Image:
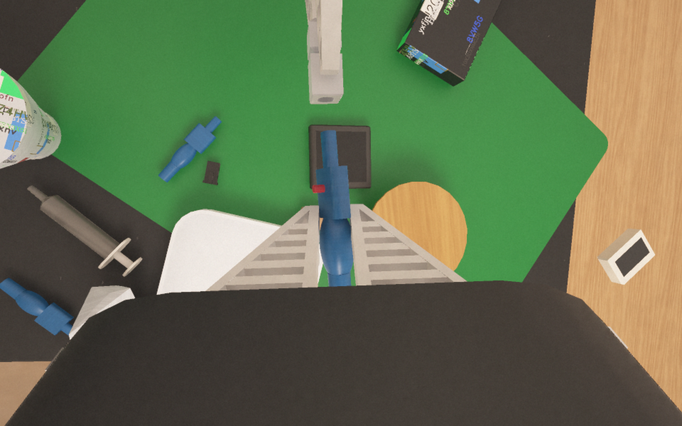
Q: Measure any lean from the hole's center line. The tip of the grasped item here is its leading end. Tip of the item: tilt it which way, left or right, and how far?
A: 2.0° to the right
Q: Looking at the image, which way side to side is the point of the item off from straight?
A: Left
